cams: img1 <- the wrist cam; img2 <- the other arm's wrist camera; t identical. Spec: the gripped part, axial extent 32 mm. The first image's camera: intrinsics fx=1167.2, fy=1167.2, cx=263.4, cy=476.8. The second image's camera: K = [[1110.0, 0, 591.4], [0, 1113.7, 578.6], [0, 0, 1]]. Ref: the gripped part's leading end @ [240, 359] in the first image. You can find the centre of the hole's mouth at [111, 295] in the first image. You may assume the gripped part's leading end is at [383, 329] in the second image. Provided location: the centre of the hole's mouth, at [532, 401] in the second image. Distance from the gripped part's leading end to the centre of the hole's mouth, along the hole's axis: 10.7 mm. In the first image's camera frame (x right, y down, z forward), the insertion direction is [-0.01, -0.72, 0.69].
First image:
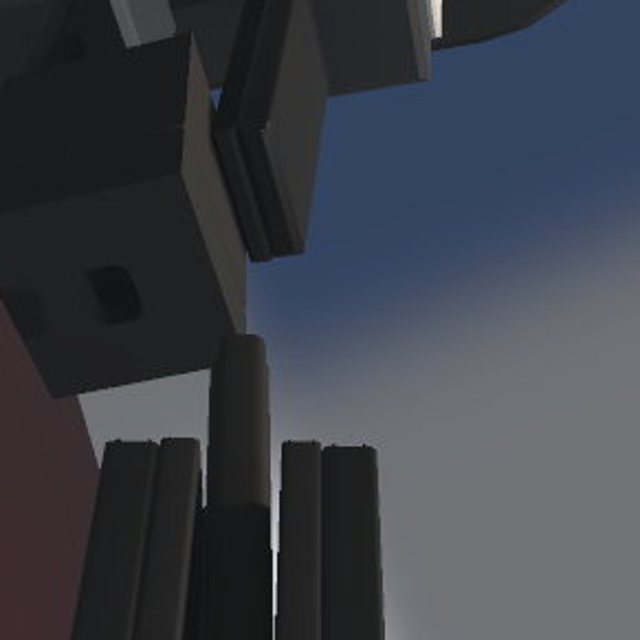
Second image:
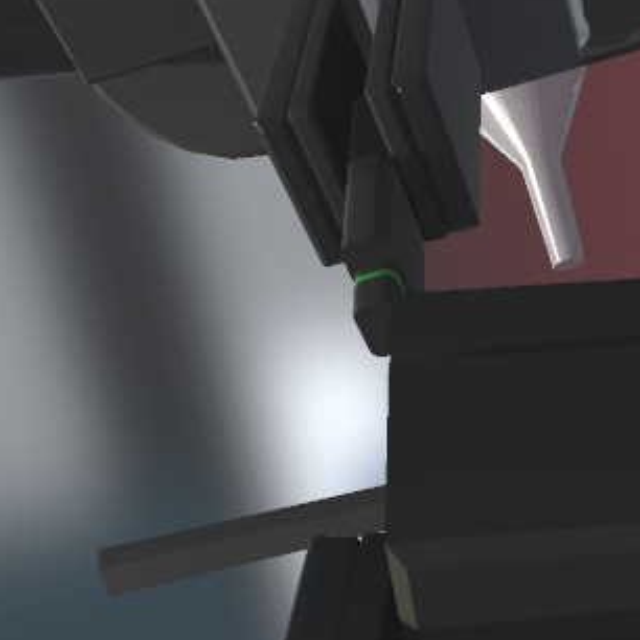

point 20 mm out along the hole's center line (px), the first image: [87, 470]
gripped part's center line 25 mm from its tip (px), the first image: [238, 633]
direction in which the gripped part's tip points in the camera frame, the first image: [-0.01, -0.72, 0.69]
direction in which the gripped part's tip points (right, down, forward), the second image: [0.11, 0.73, -0.67]
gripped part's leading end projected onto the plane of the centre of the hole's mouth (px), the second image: [380, 416]
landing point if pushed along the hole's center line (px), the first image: [241, 272]

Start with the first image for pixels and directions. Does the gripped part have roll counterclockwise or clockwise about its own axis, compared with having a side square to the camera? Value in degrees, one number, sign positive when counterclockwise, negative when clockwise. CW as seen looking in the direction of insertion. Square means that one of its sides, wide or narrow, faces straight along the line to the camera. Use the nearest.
+1

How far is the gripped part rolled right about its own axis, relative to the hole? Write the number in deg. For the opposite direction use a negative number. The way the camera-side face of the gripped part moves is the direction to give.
+14

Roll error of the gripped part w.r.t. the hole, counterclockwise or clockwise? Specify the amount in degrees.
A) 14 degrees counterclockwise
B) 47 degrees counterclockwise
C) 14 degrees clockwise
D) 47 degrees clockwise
C

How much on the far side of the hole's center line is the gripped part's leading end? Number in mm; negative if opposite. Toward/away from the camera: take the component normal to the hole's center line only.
-3

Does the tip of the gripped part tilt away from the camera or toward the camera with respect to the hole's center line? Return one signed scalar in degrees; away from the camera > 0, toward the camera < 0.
0

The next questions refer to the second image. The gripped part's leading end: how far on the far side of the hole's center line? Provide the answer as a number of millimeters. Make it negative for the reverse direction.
+1

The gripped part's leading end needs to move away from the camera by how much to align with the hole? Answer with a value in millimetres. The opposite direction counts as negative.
-1
